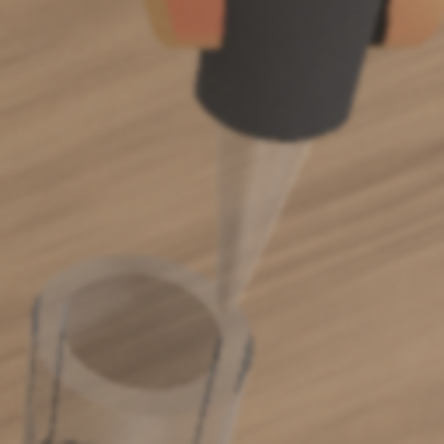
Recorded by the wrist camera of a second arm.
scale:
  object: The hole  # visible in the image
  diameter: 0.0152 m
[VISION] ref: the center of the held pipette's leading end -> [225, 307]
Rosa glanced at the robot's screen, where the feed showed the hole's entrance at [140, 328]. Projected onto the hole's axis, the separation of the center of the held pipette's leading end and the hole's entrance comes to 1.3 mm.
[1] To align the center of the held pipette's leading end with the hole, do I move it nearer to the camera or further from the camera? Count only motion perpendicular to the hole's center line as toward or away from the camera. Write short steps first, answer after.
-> Tip at [225, 307], hole at [140, 328]
Gap along the axis ≈ 1.3 mm
Pushed straight in, it lands at [223, 316]
Its miss has a component of 30.0 px further from the camera
Scale that way ≈ 7.27 px/mm
Offset = 30.0 / 7.27 = 4.1 mm
Answer: nearer
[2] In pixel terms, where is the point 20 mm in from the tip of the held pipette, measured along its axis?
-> [263, 133]
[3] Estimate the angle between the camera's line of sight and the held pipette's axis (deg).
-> 50
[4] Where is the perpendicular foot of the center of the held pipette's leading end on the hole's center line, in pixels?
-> [142, 319]
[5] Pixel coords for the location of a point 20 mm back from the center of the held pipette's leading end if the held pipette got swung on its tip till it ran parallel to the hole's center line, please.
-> [265, 140]
